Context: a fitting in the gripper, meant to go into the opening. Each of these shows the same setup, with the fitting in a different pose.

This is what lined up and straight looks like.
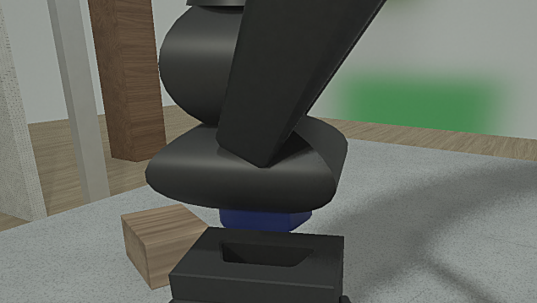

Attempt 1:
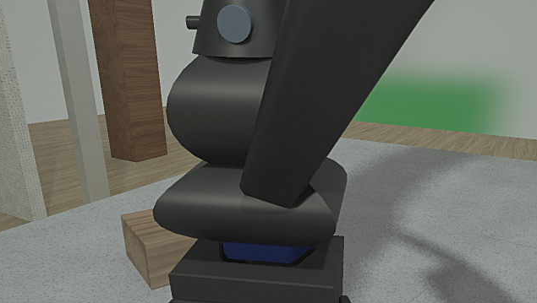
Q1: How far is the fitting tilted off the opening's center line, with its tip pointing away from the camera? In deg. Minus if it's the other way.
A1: 0
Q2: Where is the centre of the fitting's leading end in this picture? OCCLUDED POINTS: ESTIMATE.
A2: (263, 251)
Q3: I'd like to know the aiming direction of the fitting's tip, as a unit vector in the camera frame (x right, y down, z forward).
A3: [-0.01, 0.91, 0.42]

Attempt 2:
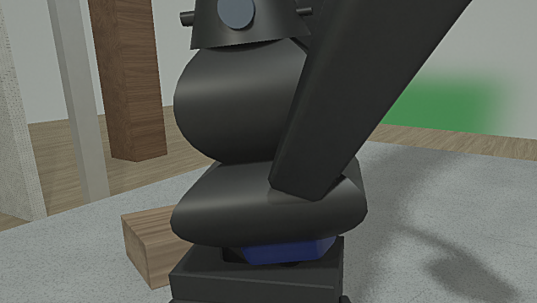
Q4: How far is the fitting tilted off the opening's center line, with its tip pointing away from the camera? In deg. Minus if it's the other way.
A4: -4
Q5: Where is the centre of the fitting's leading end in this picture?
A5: (287, 253)
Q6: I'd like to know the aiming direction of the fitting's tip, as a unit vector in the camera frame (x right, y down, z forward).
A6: [0.11, 0.92, 0.37]

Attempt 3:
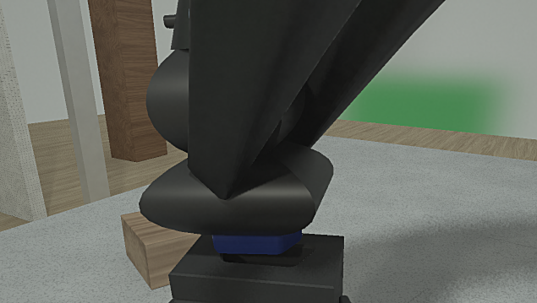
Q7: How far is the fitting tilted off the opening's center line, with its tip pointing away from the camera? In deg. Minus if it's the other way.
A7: -4
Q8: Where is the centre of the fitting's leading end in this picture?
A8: (253, 245)
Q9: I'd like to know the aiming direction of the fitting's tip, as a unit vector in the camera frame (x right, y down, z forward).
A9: [0.06, 0.93, 0.36]

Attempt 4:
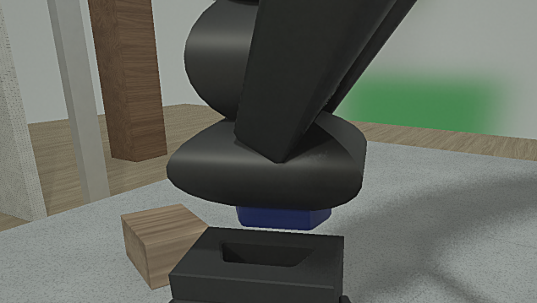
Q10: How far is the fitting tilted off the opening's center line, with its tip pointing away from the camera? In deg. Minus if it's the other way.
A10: -2
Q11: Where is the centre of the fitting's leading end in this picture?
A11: (279, 220)
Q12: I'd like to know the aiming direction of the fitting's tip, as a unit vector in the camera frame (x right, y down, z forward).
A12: [-0.01, 0.92, 0.38]

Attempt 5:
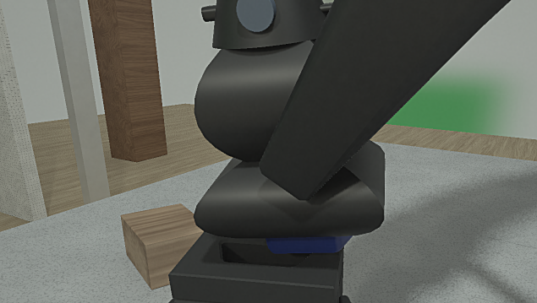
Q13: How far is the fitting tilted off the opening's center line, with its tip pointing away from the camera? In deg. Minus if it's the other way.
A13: +4
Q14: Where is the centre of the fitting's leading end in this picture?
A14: (307, 242)
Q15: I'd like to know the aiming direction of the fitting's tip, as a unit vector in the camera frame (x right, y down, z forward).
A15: [0.11, 0.87, 0.49]

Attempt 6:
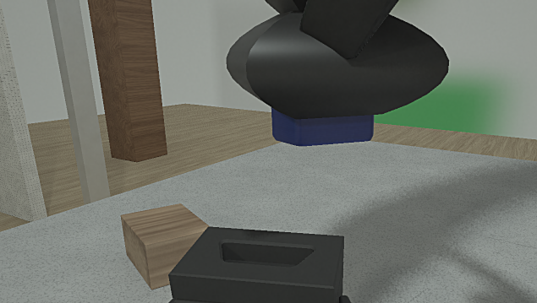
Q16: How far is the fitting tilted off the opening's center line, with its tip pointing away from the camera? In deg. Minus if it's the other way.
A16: -4
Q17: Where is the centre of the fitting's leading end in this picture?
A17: (329, 139)
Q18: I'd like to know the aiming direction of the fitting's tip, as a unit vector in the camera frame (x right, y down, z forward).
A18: [0.00, 0.93, 0.36]
